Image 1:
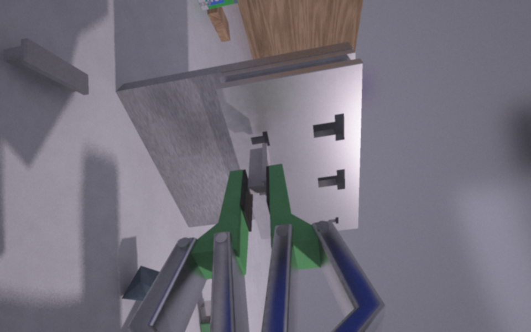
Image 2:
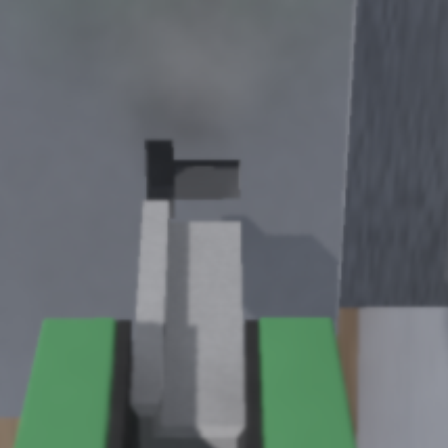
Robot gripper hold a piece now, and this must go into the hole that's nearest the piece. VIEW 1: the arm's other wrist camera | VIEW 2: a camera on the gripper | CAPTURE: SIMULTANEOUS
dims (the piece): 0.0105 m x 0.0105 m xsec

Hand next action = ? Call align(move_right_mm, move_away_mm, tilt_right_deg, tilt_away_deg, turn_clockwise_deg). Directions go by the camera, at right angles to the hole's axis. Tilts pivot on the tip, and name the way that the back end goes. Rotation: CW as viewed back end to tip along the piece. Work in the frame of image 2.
align(0.0, 0.2, 0, 0, 0)
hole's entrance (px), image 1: (259, 139)
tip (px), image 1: (259, 150)
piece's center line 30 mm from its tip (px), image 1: (259, 184)
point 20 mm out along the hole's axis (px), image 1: (259, 159)
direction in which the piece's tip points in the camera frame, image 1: [0.00, -0.62, 0.78]
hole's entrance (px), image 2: (193, 179)
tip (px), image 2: (192, 236)
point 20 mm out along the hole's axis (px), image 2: (191, 285)
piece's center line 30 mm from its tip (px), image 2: (189, 422)
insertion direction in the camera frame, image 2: [-0.01, -0.62, 0.78]
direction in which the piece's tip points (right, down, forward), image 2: [0.00, -0.62, 0.78]
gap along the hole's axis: 11 mm
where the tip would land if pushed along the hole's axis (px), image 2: (193, 178)
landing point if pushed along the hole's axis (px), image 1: (260, 140)
